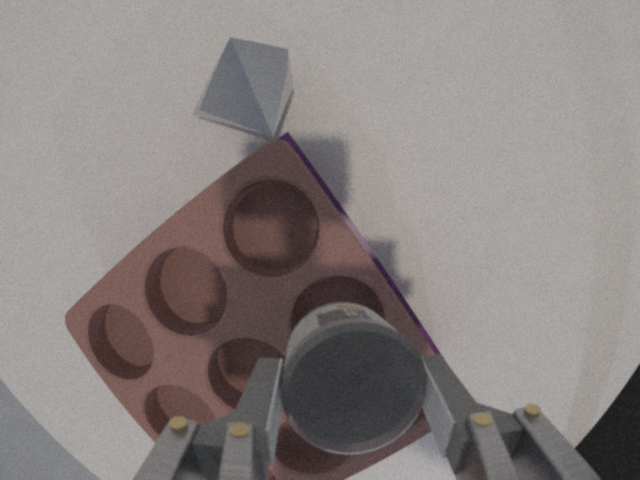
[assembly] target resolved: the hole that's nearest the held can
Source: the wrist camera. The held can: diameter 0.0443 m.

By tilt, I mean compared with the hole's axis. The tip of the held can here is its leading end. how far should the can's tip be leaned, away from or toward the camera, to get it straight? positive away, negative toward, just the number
-6.4°
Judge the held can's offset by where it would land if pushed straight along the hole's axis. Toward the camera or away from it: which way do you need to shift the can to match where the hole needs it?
Toward
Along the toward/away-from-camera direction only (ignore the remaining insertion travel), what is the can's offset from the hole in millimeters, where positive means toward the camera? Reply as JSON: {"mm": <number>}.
{"mm": -4.5}
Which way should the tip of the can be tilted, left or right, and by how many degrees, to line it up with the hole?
Right, 3.9 degrees
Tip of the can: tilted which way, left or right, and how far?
3.9° to the left
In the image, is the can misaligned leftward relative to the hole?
Yes
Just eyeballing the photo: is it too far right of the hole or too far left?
It's too far left.
